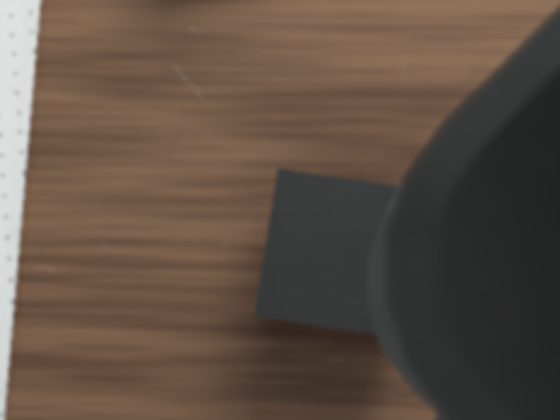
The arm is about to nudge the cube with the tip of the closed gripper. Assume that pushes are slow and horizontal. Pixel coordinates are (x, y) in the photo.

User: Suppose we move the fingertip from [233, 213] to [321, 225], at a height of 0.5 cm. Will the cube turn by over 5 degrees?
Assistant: Yes

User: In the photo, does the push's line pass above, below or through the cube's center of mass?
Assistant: Above it

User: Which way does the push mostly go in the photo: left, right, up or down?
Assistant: right
